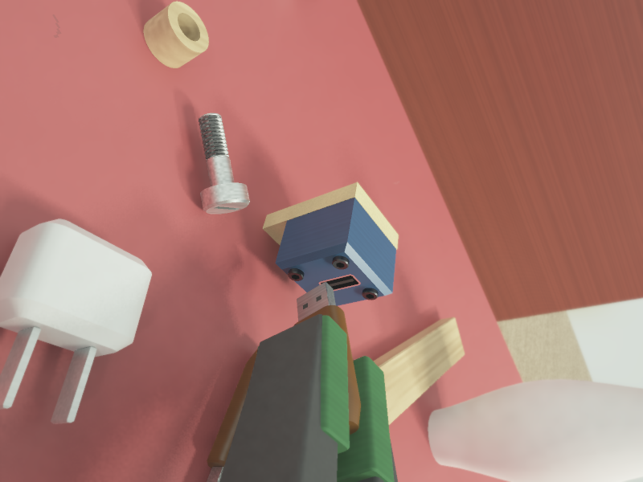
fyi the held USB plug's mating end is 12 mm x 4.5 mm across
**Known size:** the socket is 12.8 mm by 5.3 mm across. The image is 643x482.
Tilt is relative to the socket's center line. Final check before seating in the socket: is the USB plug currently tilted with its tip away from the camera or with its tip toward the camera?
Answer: It is tilted with its tip 14° away from the camera.
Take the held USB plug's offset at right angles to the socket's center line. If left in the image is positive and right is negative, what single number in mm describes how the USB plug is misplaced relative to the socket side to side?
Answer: +7.5 mm
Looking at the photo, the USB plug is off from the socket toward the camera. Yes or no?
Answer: Yes
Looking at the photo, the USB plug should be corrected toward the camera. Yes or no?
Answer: No
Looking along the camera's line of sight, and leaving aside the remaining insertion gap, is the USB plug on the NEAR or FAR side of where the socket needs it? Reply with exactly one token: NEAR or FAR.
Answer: NEAR
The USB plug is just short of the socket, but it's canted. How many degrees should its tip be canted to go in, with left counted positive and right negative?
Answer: -13°
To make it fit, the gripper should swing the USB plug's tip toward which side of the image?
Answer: Right
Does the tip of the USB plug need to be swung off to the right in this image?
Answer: Yes.
